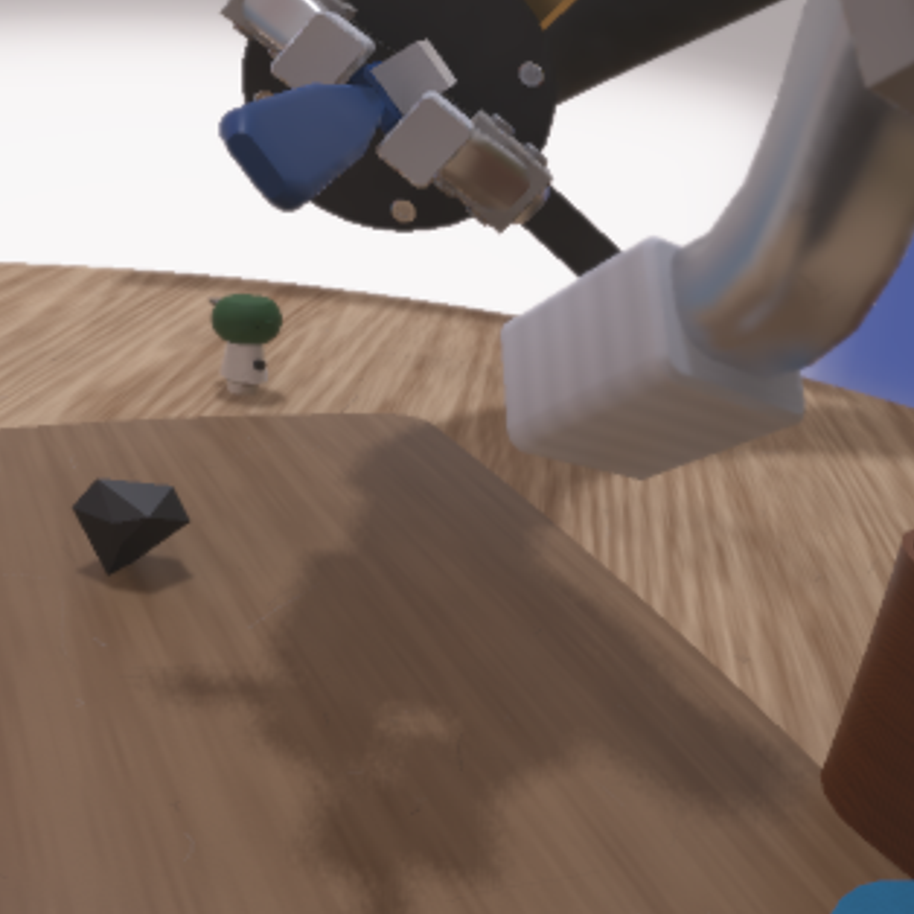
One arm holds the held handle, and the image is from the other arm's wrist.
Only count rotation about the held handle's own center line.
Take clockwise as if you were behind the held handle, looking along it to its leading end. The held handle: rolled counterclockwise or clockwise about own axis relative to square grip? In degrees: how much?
16° counterclockwise
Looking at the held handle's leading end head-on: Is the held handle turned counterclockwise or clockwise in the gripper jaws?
clockwise
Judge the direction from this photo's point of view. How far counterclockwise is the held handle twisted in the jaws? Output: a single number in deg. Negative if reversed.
-16
